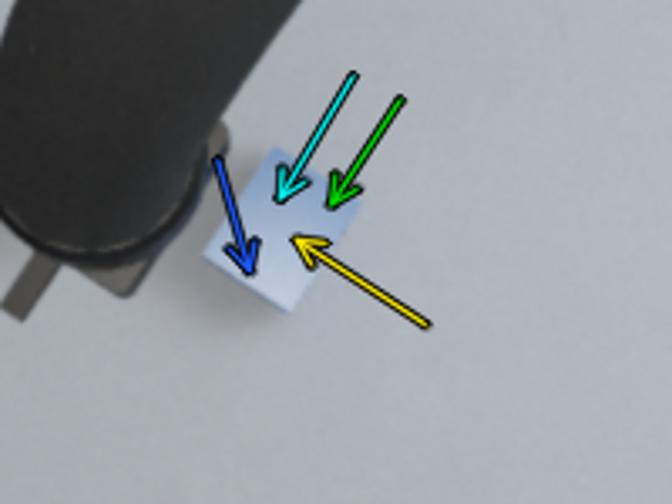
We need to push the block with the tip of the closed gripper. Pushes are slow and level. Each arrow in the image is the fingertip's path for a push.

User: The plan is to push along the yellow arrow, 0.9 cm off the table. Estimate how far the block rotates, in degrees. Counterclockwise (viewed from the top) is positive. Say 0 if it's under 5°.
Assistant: 0
